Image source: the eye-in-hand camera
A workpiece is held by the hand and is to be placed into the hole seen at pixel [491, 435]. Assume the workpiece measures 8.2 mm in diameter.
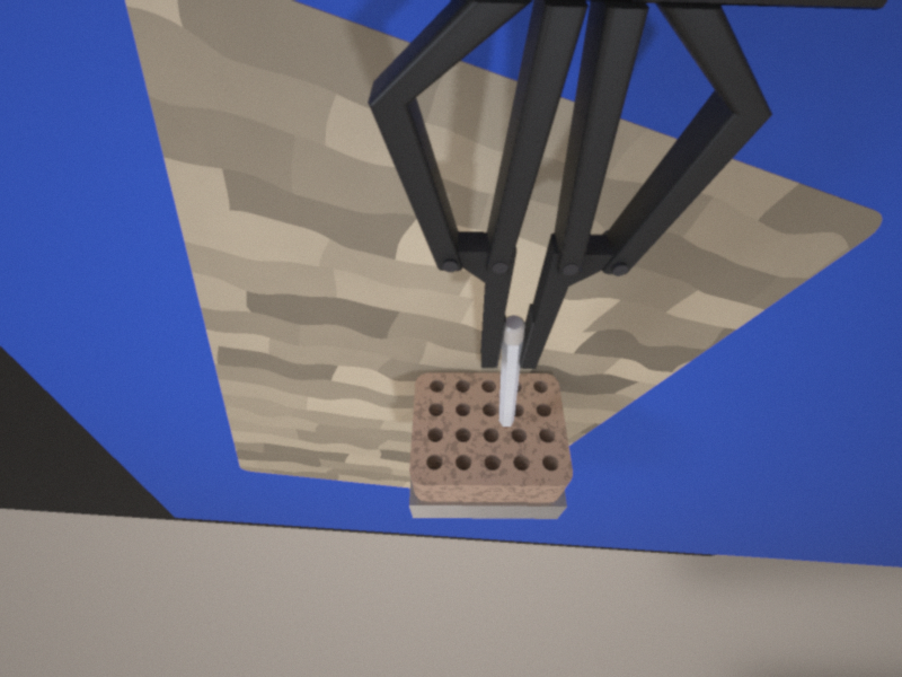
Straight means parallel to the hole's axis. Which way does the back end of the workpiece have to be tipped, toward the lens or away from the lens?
Away from the lens

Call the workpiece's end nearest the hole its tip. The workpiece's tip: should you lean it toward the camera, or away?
toward

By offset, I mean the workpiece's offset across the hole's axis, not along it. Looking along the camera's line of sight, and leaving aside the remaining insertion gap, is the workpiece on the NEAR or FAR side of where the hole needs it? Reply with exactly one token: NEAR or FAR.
FAR

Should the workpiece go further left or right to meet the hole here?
left

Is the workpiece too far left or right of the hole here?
right

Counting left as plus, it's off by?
-7.7 mm

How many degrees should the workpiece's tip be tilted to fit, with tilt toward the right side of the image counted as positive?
-3°

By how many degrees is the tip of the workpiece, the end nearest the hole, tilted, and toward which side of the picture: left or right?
3° to the right

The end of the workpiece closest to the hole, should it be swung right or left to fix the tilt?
It should be swung left.
